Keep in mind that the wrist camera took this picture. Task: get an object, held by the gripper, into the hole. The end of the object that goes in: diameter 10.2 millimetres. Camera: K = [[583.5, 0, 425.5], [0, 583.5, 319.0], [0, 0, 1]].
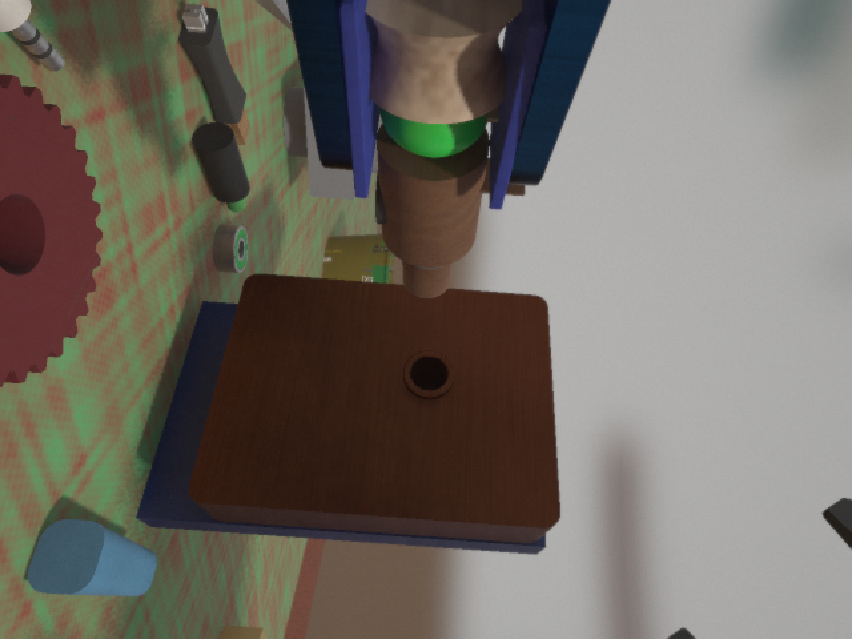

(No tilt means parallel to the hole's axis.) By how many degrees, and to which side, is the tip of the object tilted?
2° to the right
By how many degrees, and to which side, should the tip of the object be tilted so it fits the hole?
2° to the left
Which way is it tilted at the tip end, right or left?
right
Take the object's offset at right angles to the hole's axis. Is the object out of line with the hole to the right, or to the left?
left
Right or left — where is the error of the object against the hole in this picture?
Left
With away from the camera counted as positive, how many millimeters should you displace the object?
1 mm
